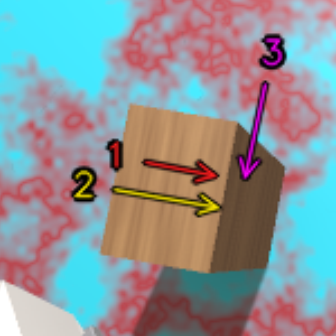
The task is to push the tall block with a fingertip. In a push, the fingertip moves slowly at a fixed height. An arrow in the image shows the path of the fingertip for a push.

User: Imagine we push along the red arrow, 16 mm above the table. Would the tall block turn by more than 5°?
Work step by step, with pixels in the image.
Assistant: The push goes from [145, 162] to [214, 175].
In the image, it goes mostly right.
The center of mass is at [211, 201]. Projected to the push's height, it's at [233, 209].
The push's line passes above the center of mass.
Pushing right, above the center of mass, turns it clockwise.
Answer: Yes
